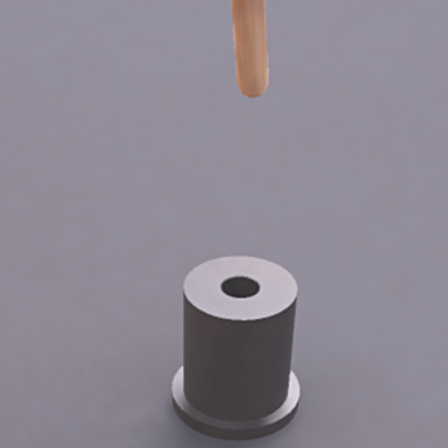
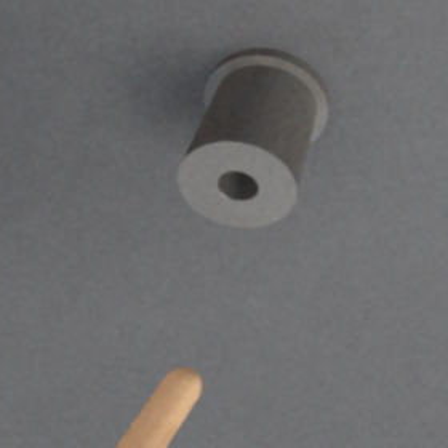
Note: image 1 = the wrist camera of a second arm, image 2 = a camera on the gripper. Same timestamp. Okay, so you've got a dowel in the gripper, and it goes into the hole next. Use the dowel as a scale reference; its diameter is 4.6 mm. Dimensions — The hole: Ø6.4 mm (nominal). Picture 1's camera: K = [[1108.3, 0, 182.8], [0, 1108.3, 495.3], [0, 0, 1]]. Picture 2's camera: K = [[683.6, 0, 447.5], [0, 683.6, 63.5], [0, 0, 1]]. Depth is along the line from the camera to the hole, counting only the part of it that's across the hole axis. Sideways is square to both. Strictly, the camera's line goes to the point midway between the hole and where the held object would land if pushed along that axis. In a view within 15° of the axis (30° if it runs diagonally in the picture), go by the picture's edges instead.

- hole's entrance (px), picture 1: [240, 286]
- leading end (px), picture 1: [253, 93]
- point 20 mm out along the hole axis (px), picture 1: [245, 176]
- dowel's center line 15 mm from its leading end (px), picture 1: [248, 3]
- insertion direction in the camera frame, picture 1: [0.00, 0.72, 0.70]
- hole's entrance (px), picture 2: [237, 186]
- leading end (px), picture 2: [192, 371]
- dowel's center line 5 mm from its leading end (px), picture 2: [167, 409]
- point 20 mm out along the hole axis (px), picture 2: [200, 289]
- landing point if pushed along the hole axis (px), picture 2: [253, 187]
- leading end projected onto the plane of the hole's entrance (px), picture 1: [244, 278]
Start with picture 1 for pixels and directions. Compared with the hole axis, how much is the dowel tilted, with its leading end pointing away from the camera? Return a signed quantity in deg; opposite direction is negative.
15.8
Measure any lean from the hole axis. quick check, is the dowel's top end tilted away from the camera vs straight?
no
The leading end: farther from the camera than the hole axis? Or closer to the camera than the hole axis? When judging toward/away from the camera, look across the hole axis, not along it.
farther
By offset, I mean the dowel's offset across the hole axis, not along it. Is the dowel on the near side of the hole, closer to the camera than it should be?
No
